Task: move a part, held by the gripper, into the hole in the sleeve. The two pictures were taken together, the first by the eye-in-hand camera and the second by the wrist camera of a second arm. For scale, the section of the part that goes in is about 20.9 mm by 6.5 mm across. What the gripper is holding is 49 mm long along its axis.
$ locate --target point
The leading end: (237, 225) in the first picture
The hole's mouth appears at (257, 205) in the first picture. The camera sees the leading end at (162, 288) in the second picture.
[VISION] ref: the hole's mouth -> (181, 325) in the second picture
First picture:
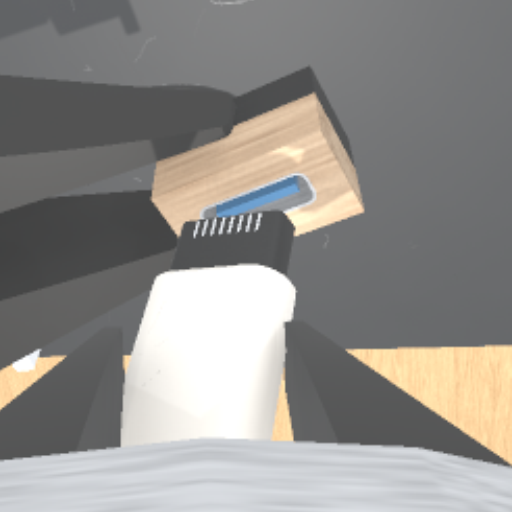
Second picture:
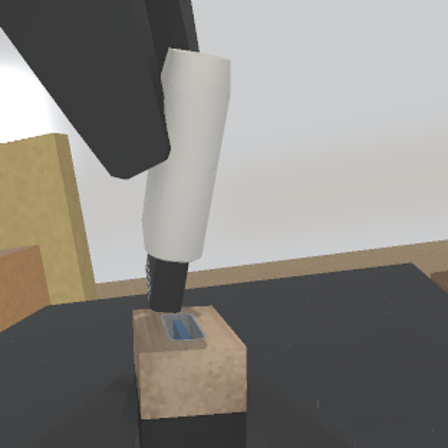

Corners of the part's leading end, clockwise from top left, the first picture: (180, 221), (282, 208), (298, 230), (197, 241)
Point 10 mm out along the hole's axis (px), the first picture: (258, 242)
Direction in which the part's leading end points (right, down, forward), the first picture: [0.24, -0.73, 0.64]
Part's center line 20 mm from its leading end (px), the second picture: (175, 202)
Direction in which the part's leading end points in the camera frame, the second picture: [-0.15, 0.93, 0.35]
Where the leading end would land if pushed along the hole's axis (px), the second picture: (162, 329)
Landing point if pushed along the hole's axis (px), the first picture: (237, 192)
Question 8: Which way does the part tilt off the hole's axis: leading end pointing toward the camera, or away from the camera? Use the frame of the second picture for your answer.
Away
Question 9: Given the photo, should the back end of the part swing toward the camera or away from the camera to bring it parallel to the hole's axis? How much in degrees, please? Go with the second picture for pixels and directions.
16.2° away
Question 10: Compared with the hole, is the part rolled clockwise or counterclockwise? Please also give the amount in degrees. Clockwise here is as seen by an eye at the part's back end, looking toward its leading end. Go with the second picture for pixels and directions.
0.2° clockwise
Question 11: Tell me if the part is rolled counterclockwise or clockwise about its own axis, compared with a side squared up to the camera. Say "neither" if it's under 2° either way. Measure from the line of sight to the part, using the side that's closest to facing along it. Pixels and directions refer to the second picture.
Counterclockwise
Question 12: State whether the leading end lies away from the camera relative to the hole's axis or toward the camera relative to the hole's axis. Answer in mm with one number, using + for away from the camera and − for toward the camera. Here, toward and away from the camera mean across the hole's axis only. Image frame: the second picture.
-2.4
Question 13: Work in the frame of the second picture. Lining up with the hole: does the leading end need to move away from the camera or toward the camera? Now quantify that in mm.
2.4 mm away
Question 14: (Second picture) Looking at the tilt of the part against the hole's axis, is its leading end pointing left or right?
Left
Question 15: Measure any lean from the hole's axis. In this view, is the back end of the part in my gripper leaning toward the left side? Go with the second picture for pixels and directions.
No
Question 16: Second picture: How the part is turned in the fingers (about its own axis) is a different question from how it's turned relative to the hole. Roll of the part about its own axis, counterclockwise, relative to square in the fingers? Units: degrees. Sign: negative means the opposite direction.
29.1
